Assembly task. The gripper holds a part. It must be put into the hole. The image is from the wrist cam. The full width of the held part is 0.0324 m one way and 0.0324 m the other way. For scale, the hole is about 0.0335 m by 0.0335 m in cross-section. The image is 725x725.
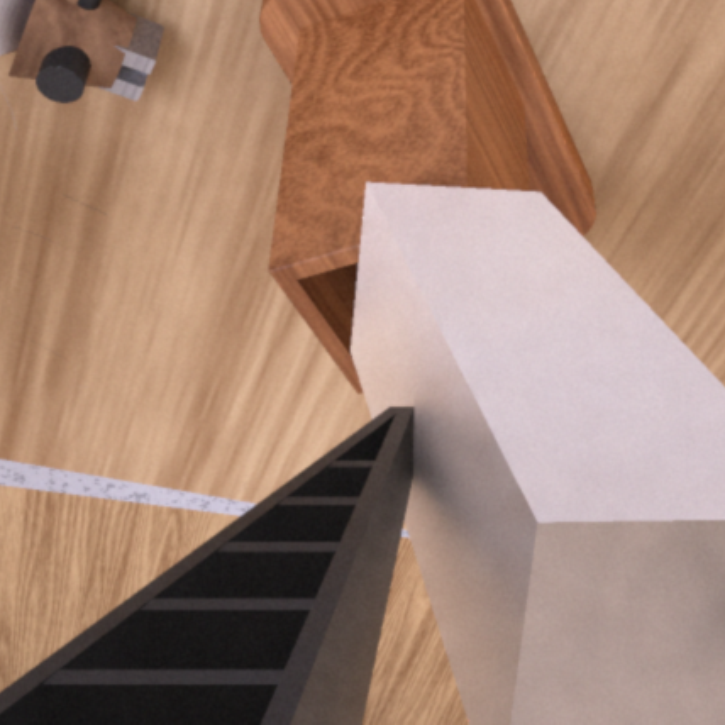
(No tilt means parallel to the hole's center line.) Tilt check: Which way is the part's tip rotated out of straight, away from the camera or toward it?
The tip is rotated 28° away from the camera.
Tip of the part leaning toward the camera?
No
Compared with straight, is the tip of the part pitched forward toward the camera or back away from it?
The tip is pitched back away from the camera.
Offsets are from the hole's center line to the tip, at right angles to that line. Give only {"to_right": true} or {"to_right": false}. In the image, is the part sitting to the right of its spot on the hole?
{"to_right": true}
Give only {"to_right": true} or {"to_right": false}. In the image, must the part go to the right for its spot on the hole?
{"to_right": false}
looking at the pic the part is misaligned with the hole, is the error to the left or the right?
to the right
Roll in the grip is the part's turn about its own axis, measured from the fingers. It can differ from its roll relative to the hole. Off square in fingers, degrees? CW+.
+7°
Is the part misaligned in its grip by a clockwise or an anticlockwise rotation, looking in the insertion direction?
Clockwise
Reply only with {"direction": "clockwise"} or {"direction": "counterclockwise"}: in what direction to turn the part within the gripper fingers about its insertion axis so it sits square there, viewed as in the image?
{"direction": "counterclockwise"}
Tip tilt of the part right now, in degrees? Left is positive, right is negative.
+10°
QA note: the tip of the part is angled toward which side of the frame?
Left
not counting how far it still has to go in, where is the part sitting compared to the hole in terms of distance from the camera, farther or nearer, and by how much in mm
nearer, 24 mm
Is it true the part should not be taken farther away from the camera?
No
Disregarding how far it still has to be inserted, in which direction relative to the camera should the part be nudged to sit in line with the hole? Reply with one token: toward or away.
away
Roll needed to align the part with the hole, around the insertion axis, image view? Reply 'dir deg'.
ccw 31
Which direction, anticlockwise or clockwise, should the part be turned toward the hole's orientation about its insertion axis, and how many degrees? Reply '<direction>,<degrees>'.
anticlockwise,31
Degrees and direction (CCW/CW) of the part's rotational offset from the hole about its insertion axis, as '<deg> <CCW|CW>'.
31 CW
